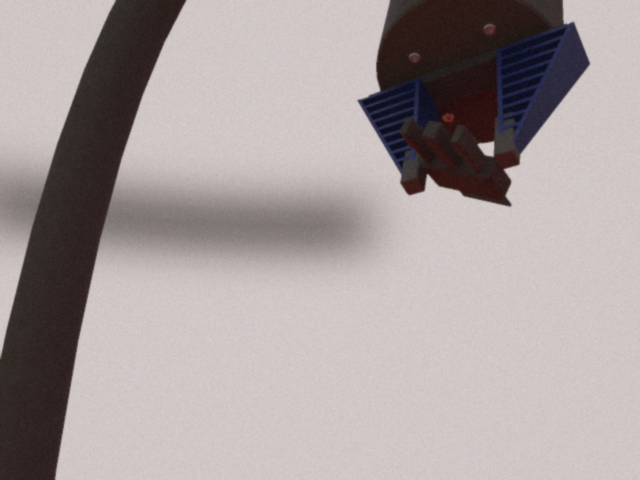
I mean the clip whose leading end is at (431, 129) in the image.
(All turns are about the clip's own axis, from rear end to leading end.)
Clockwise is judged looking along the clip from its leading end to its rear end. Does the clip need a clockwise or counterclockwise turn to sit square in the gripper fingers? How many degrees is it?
28° counterclockwise
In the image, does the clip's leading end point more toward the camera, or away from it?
Toward
